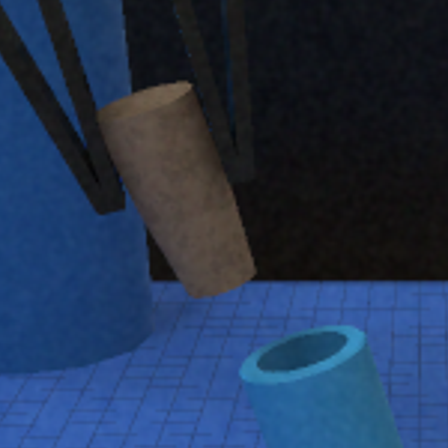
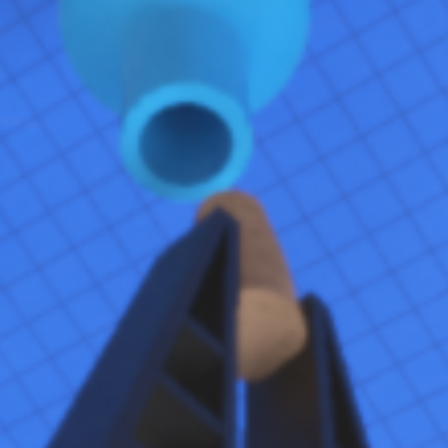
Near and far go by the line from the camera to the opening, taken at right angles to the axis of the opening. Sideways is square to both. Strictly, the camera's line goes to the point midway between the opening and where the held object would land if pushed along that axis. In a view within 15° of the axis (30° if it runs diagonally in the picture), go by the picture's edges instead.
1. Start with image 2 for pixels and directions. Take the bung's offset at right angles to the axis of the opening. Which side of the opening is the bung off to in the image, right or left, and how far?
Right, 5.2 mm

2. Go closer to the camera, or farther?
Closer.

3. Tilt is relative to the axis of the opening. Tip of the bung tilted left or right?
Left
